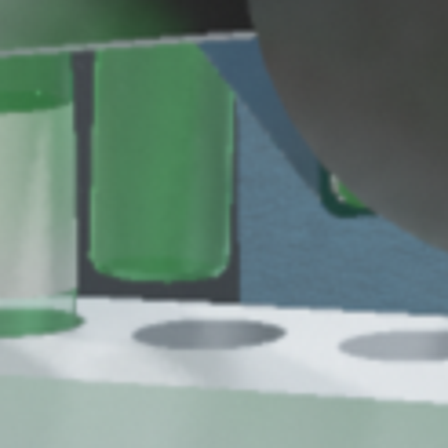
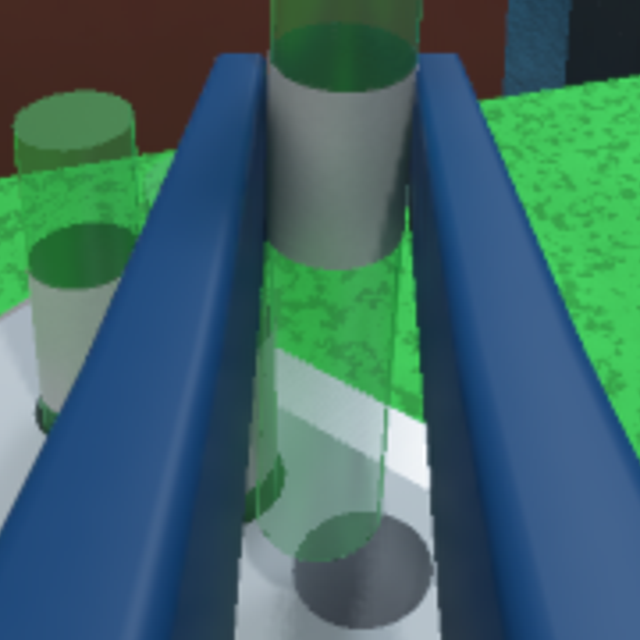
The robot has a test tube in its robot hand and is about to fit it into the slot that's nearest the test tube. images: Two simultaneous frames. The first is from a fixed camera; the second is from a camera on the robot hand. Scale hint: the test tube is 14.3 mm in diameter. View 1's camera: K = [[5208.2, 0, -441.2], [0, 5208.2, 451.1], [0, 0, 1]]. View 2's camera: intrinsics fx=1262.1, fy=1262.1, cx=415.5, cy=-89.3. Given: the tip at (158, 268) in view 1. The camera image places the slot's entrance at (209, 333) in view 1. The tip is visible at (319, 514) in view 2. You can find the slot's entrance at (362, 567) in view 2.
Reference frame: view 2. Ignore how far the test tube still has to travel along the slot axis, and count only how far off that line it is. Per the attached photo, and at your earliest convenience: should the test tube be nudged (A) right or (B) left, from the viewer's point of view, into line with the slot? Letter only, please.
A
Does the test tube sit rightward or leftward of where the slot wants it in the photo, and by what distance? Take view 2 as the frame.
Leftward, 5.1 mm
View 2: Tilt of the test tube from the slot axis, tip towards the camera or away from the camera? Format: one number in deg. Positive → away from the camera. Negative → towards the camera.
1.1
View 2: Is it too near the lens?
No
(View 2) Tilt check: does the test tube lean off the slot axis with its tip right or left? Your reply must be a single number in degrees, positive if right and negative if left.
-2.6
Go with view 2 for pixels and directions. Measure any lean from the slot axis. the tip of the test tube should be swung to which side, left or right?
right
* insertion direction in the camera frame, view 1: [0.04, 0.97, 0.23]
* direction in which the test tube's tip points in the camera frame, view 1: [0.00, 0.97, 0.24]
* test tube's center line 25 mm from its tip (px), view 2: (328, 338)
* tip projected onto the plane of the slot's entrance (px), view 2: (319, 561)
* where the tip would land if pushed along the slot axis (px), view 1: (159, 336)
